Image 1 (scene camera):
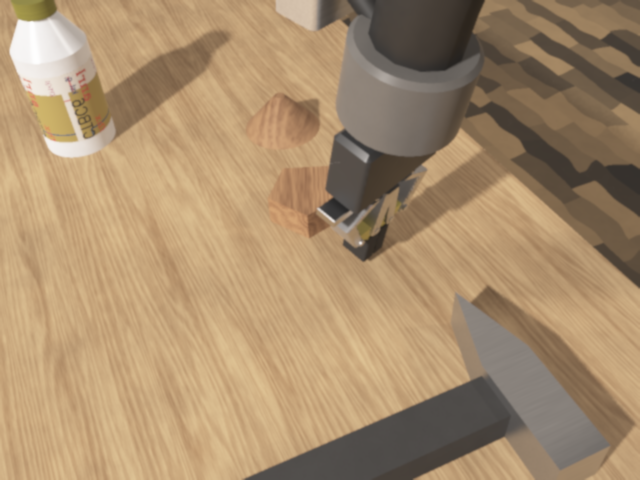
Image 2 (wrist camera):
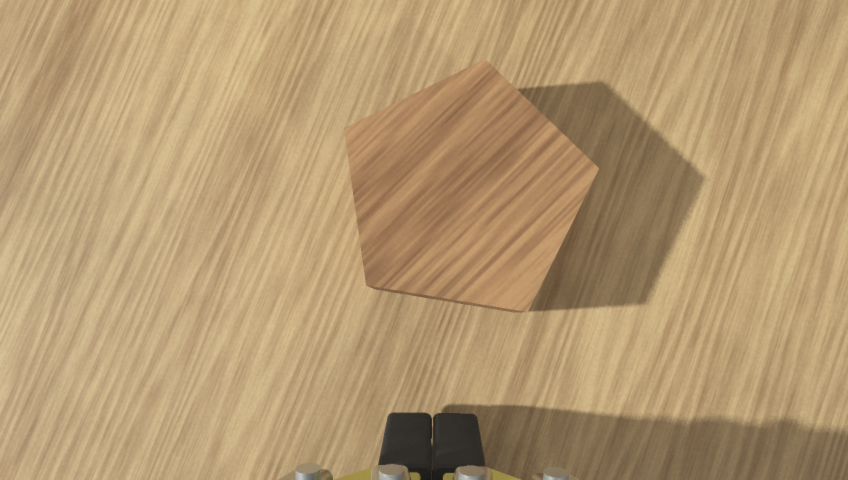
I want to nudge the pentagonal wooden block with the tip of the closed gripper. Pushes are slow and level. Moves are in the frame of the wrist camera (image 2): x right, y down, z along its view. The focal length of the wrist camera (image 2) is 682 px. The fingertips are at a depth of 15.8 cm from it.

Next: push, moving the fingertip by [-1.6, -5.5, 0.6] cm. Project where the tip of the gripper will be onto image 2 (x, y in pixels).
[366, 219]

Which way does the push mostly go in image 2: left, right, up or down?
up

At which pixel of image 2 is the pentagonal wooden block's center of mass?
[462, 198]

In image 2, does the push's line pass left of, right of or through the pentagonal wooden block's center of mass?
Left of it

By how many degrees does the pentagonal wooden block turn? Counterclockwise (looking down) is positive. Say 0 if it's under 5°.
-37
